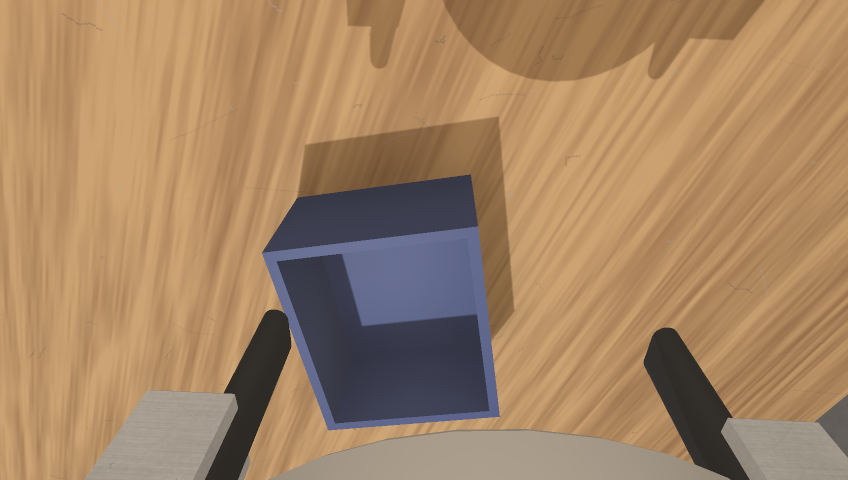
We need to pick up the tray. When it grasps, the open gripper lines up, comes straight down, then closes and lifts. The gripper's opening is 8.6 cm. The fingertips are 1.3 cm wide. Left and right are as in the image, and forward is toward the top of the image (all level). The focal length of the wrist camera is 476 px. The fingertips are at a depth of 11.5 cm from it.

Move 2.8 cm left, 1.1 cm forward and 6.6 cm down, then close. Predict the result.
A finger catches its edge, and pushes it aside.

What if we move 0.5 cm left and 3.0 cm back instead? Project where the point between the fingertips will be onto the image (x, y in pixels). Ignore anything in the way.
(443, 420)

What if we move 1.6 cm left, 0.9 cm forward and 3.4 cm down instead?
(410, 236)

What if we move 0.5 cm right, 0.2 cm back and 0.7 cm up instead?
(488, 361)

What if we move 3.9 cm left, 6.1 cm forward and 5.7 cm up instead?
(33, 205)

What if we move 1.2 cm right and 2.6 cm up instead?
(536, 429)

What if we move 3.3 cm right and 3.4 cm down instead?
(572, 263)

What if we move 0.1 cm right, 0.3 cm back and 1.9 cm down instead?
(467, 300)

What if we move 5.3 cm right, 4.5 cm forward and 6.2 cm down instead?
(639, 92)
